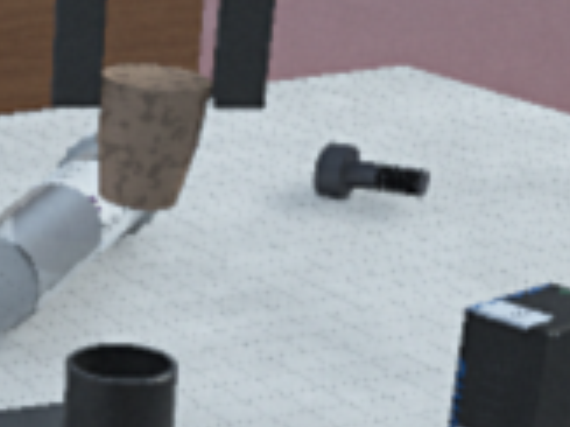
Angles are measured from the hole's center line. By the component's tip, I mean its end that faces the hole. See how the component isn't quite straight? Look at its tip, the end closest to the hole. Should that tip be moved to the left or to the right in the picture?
Right

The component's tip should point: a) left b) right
b

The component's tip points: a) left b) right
a
